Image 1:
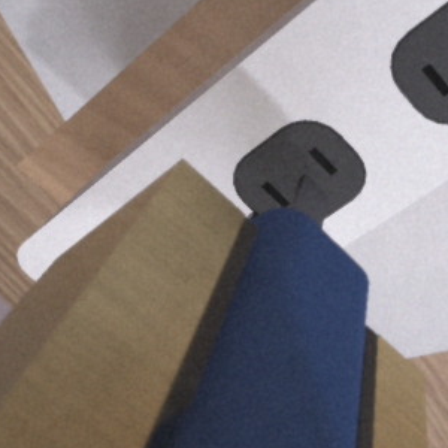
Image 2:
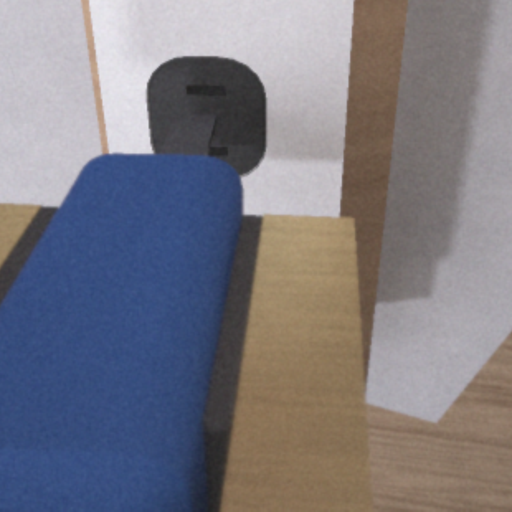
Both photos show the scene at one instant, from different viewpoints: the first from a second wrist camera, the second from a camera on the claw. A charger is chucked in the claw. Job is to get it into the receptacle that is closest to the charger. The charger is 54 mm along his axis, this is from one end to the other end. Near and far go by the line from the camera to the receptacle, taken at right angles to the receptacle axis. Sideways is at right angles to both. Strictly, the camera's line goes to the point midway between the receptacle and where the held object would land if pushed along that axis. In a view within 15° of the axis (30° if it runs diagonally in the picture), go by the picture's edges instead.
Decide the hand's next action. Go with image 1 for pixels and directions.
It's lined up and straight, so guide it straight in.
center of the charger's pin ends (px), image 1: (289, 204)
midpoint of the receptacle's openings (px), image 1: (299, 178)
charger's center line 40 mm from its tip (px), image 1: (208, 433)
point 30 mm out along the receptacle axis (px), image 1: (255, 298)
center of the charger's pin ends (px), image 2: (199, 150)
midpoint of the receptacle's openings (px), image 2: (207, 121)
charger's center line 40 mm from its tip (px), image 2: (119, 406)
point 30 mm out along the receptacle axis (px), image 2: (166, 255)
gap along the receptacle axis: 8.4 mm
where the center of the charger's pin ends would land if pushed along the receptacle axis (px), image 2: (207, 121)
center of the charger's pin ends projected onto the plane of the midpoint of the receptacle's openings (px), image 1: (298, 178)
